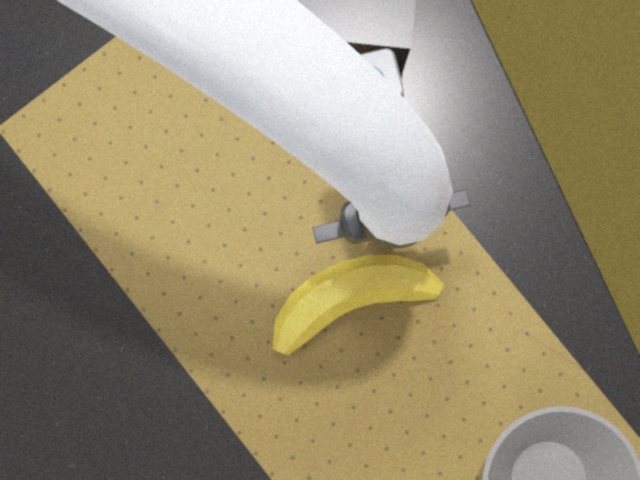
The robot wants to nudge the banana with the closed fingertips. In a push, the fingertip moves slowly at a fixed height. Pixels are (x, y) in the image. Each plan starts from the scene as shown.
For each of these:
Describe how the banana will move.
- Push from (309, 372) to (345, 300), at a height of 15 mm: It slides, and turns clockwise by about 10° (seen from above).
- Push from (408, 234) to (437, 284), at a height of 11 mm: It slides, and turns clockwise by about 15° (seen from above).
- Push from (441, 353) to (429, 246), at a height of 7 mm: It slides, and turns counterclockwise by about 30° (seen from above).
